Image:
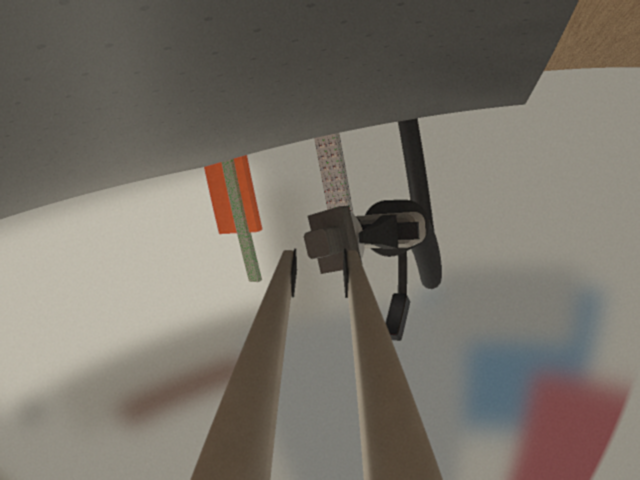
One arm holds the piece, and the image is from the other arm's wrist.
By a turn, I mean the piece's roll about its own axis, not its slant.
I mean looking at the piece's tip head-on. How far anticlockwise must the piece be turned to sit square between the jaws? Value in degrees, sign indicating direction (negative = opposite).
-10
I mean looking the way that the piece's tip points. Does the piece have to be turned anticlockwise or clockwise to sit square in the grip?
Anticlockwise
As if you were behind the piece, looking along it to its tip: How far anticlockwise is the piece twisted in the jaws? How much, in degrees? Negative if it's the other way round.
-10
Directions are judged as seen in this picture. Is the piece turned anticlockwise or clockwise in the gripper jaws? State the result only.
Anticlockwise
